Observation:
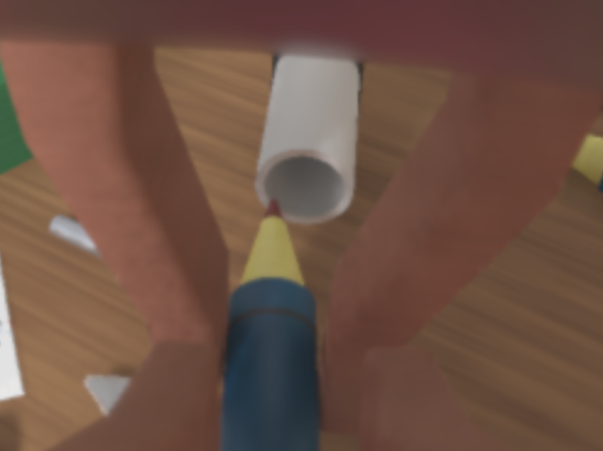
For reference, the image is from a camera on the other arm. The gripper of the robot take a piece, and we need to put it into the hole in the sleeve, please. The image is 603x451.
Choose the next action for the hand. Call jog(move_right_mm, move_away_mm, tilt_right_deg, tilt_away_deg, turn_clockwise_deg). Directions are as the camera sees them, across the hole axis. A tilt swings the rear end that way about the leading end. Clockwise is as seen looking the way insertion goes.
jog(6.5, -0.5, -5, 0, 0)
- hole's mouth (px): [304, 187]
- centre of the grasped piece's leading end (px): [273, 201]
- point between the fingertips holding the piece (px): [269, 380]
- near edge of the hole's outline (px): [308, 156]
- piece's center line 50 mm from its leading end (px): [270, 379]
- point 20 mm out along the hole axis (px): [297, 248]
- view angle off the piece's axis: 42°
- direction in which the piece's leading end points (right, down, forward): [0.00, -0.75, 0.66]
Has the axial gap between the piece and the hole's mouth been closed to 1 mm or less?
no
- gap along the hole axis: 6 mm
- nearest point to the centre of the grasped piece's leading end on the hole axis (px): [302, 204]
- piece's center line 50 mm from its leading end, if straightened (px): [247, 378]
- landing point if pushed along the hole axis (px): [276, 185]
